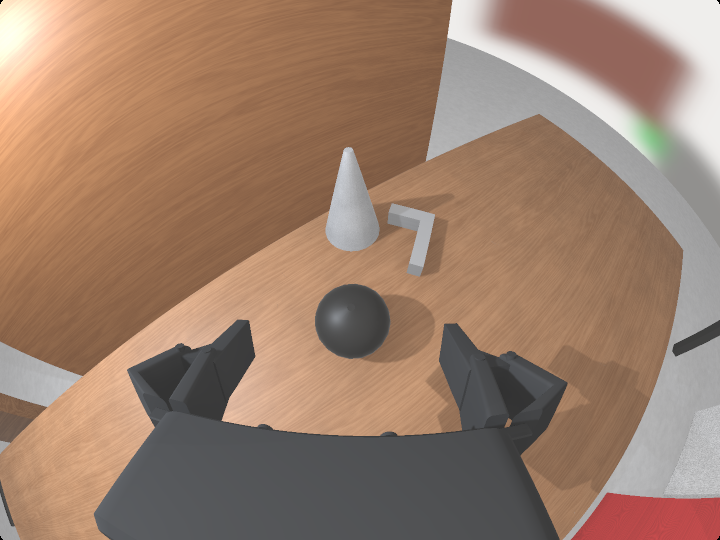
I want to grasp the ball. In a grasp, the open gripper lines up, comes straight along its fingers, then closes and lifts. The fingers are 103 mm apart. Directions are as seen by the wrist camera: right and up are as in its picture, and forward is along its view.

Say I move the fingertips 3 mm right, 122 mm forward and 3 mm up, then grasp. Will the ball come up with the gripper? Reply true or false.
true

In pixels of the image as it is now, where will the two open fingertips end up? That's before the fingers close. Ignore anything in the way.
[301, 306] and [408, 307]
